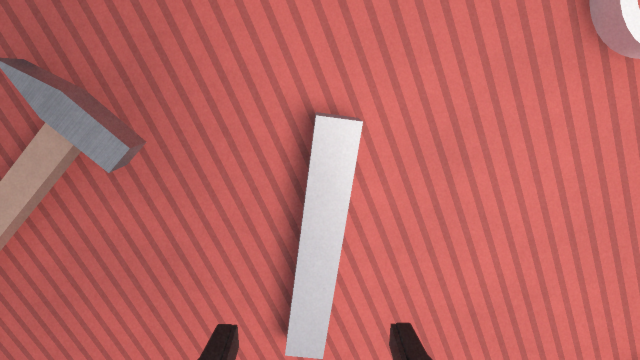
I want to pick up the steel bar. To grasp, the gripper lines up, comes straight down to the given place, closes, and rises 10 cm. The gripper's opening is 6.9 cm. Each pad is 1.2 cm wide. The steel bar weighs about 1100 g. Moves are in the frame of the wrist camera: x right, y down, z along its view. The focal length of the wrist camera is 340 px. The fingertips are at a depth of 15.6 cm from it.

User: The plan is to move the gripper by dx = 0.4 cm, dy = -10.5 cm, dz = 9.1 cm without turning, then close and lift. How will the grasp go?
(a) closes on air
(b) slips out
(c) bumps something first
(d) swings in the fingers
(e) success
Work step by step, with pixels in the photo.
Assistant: Open fingertips: (273, 133) and (368, 133)
Their height above the table: 0.6 cm
Way in: clear.
The fingers overlap it by 1.8 cm from their tips.
Width at the pads: 3.2 cm
Once gripped, the pads press on it about 5° from head-on.
Weight: about 1100 g
Center of mass: (319, 243), 8.6 cm horizontally from the middle of where it's gripped
That's more twist than the pads can resist.
Answer: d
